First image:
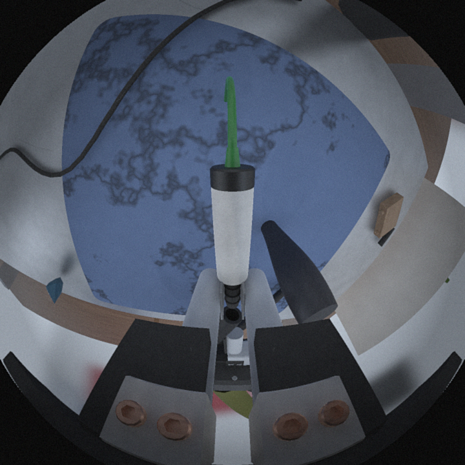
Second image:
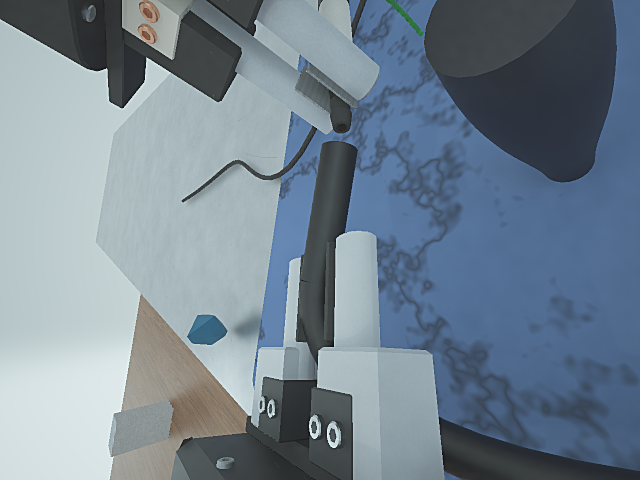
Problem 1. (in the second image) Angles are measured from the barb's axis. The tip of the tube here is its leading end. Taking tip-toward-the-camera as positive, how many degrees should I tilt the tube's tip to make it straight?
-17.0 degrees

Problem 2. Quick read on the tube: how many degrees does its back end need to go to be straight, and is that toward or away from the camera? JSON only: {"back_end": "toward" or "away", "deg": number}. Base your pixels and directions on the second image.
{"back_end": "toward", "deg": 17.0}

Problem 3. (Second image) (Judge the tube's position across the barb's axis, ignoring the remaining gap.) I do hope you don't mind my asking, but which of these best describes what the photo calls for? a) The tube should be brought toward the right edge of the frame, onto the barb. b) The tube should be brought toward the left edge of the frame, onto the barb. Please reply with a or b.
a

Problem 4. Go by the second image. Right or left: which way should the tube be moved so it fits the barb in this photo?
right

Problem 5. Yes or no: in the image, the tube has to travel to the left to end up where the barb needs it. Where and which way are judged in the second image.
No

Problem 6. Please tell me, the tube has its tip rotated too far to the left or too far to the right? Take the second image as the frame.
Too far to the right.

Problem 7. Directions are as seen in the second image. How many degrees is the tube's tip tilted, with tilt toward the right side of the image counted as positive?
12.5°

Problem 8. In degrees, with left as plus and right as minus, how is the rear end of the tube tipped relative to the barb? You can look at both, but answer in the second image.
+12.5°

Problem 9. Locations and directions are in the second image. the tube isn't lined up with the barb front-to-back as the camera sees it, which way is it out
forward, toward the camera

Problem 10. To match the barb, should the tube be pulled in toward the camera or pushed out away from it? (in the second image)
Pushed out

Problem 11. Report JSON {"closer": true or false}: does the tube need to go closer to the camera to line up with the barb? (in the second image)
{"closer": false}
